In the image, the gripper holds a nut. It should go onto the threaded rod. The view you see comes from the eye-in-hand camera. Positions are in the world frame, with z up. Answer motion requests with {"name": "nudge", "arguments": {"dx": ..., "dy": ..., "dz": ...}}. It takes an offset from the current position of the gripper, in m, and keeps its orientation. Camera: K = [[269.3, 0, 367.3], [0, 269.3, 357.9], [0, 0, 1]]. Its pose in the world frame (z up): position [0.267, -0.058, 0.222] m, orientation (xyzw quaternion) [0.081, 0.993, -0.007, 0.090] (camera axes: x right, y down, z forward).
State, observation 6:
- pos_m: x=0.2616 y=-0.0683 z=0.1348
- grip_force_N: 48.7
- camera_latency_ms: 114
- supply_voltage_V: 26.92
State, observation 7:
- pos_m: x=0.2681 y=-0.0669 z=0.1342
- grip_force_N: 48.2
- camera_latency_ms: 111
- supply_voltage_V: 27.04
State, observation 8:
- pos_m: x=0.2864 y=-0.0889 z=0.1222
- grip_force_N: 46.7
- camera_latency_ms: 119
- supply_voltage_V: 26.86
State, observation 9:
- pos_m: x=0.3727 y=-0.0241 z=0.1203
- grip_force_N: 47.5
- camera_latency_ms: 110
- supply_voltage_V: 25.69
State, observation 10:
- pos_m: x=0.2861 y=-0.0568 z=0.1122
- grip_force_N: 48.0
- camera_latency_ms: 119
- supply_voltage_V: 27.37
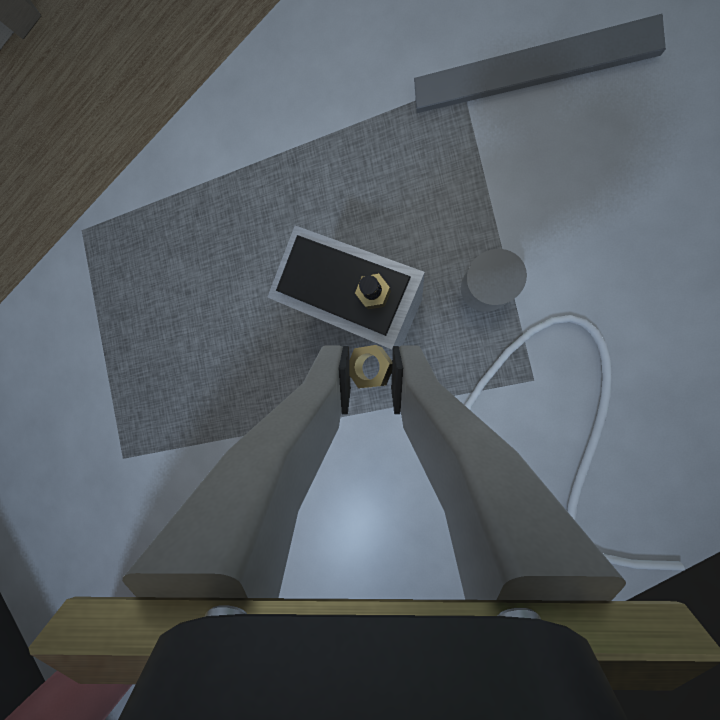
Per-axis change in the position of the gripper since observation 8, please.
x=-0.0003 y=0.0321 z=-0.0100
